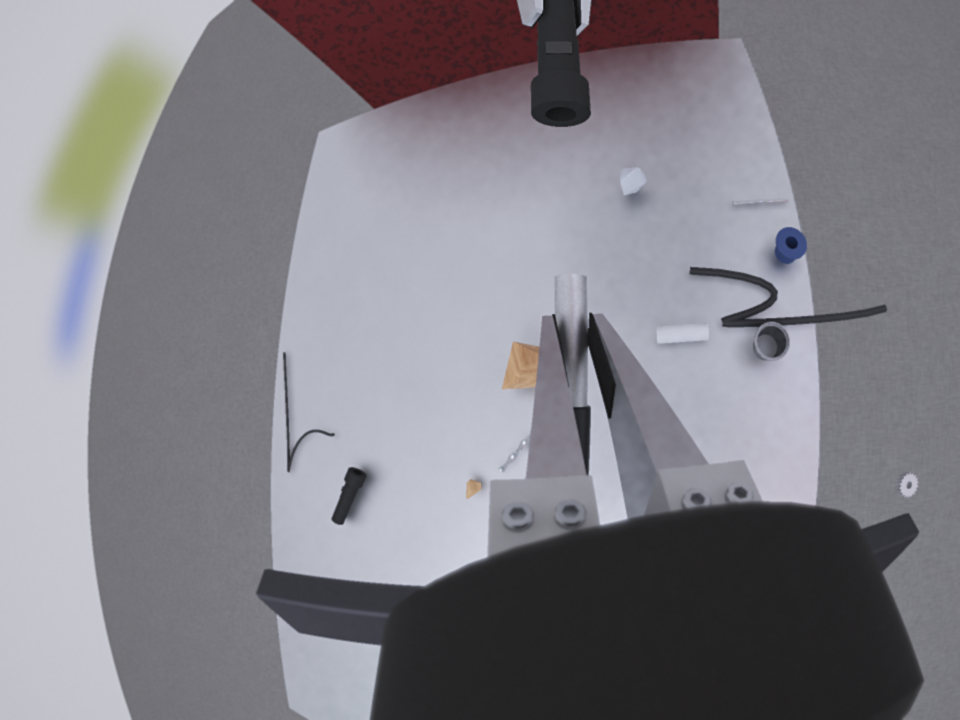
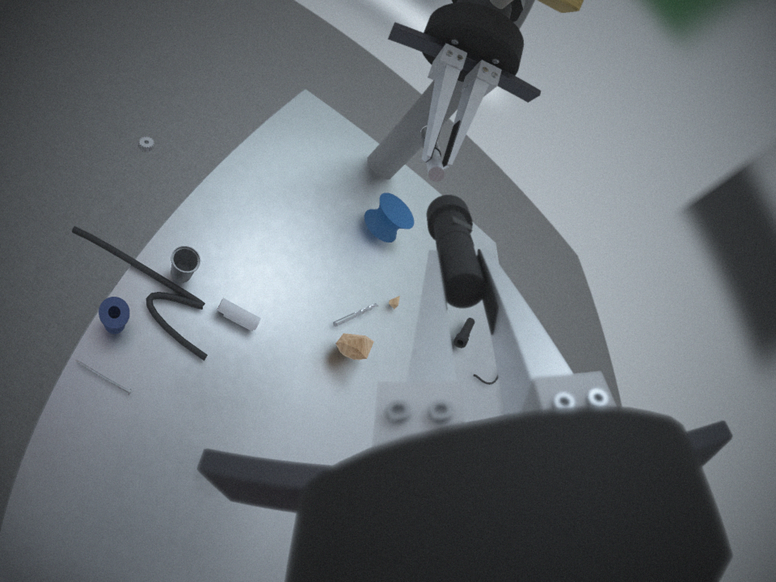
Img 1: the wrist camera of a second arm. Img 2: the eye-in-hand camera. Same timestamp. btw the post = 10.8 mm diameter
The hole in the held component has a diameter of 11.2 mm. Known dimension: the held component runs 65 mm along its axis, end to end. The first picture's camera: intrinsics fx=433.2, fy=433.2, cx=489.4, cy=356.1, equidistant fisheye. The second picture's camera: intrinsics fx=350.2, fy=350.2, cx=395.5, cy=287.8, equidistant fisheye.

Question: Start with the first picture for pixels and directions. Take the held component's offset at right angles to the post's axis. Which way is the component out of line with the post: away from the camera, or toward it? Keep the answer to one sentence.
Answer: It is out of line toward the camera.
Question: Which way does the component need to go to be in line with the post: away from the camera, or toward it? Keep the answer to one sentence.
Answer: It needs to go away from the camera.
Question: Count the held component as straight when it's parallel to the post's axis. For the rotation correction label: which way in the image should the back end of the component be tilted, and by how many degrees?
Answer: Left, 2°
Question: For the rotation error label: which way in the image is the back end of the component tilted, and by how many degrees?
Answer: Right, 2°
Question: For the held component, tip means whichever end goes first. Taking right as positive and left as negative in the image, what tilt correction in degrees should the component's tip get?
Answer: 2°
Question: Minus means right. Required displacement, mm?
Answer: -1 mm
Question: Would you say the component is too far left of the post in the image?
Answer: Yes
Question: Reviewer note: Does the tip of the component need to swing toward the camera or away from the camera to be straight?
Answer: The tip needs to swing 3° toward the camera.
